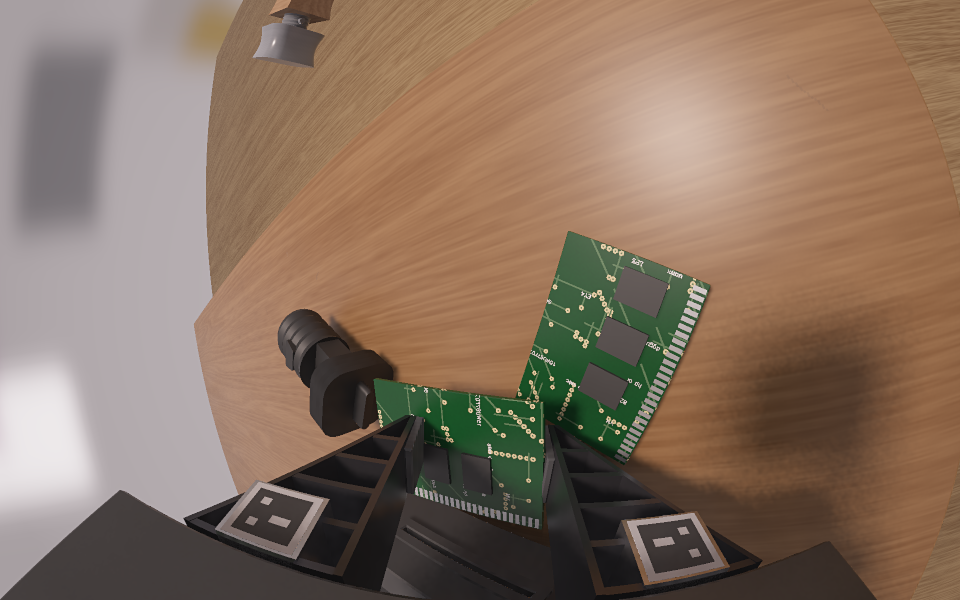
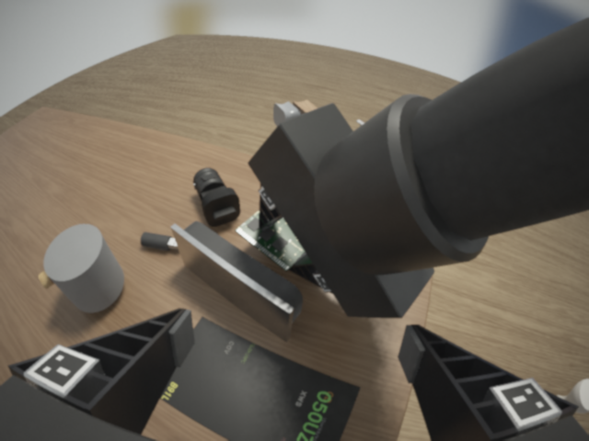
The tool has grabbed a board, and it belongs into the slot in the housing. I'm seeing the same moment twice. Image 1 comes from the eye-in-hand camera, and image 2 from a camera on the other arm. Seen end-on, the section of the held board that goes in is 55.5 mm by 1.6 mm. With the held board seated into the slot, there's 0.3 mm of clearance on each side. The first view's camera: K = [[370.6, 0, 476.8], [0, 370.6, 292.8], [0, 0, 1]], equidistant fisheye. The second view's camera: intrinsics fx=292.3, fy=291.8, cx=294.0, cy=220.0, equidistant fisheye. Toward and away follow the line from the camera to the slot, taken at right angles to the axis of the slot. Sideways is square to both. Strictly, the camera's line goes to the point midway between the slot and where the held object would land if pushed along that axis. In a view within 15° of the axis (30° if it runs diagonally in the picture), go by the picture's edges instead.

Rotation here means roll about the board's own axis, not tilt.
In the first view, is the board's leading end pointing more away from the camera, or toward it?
Away

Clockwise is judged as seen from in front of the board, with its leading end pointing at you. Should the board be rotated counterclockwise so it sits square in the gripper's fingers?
No
